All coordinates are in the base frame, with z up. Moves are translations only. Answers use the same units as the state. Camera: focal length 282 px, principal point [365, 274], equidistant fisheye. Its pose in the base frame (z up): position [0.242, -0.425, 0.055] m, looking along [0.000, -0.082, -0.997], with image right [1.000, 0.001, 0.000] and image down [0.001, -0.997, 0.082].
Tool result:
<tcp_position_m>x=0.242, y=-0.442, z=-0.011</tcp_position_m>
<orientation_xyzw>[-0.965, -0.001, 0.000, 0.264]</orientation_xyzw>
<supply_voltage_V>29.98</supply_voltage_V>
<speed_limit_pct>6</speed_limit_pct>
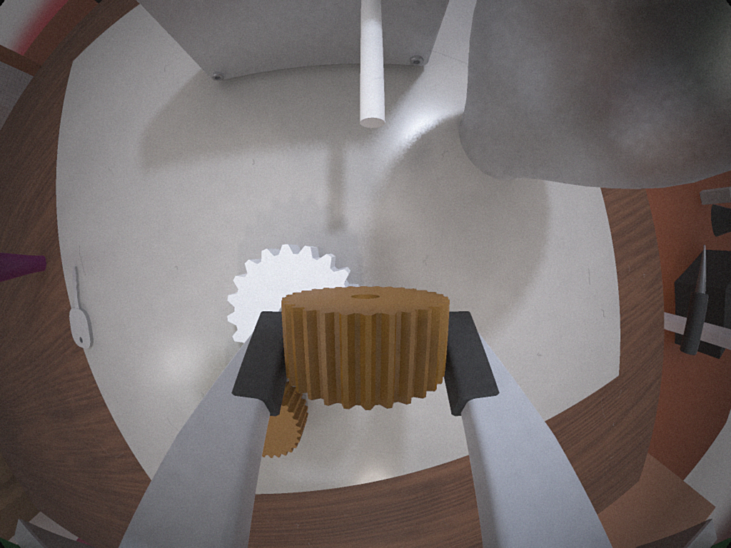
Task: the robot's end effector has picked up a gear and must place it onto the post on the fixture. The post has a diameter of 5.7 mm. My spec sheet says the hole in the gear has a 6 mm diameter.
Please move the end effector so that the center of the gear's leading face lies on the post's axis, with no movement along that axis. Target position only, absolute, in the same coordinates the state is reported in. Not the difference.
x=0.244, y=-0.442, z=-0.014
